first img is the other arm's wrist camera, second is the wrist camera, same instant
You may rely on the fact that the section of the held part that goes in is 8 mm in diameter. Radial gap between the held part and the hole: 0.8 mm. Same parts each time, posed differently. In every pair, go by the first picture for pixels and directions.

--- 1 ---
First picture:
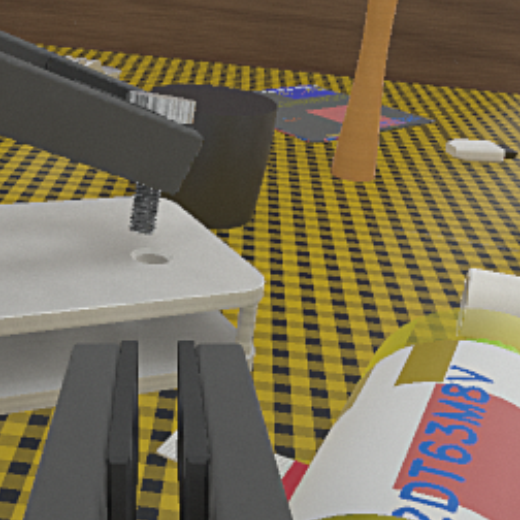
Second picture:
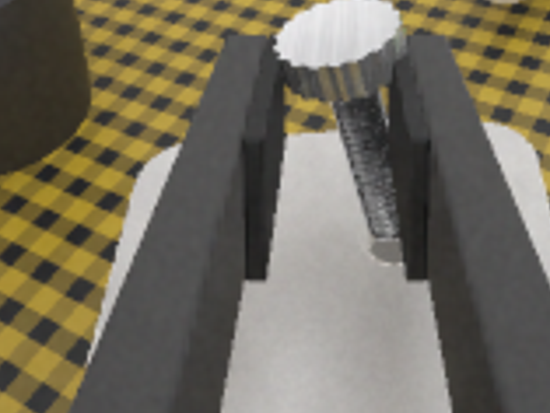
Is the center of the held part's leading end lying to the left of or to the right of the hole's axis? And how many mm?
left, 3.7 mm

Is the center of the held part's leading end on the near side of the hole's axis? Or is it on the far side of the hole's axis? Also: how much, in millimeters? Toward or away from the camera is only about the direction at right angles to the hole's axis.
near side, 1.4 mm
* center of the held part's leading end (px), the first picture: (141, 231)

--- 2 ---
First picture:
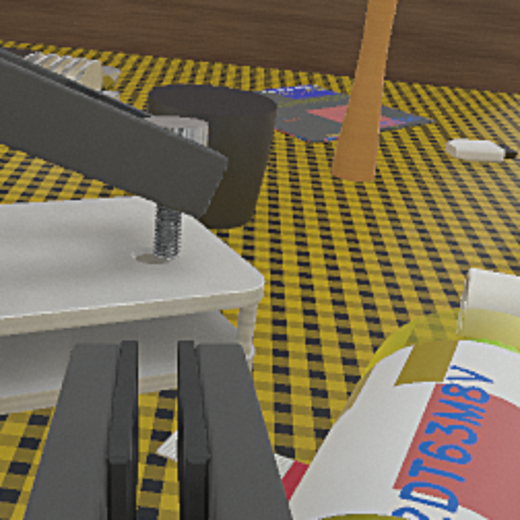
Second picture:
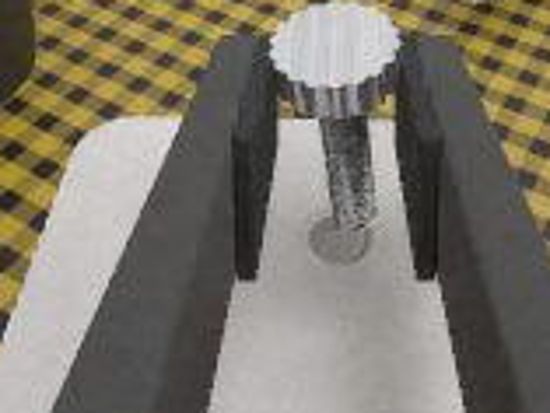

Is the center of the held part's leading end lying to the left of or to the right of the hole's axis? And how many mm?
right, 4.1 mm

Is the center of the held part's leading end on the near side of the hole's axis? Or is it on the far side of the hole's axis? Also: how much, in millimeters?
near side, 1.3 mm
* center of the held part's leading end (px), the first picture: (166, 255)

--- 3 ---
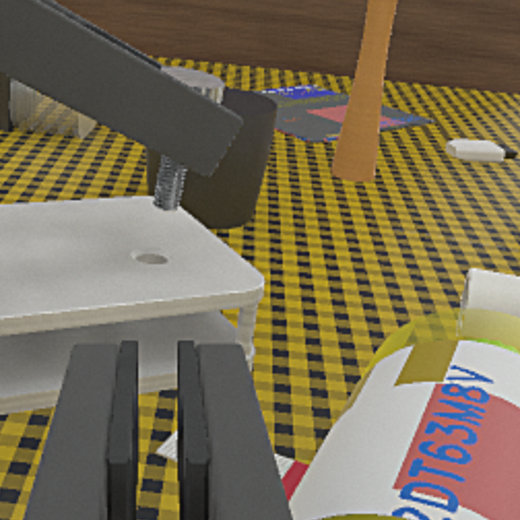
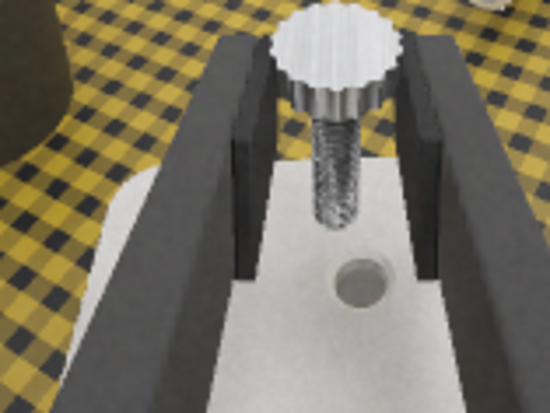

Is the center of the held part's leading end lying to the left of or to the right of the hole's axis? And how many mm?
right, 2.6 mm

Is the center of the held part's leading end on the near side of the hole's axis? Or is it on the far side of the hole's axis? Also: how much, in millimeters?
far side, 4.8 mm
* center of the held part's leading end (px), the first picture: (165, 206)
